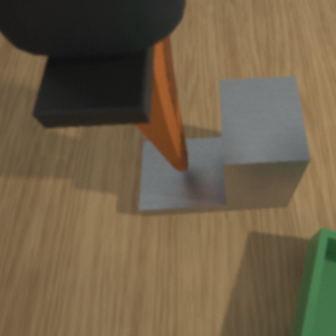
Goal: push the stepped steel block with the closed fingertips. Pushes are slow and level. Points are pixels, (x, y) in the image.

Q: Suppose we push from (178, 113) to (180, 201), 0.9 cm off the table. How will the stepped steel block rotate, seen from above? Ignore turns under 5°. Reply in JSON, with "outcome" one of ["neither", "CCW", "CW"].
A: {"outcome": "CCW"}

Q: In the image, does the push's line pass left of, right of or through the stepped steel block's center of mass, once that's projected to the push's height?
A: Left of it

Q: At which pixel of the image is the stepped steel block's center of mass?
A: (241, 156)
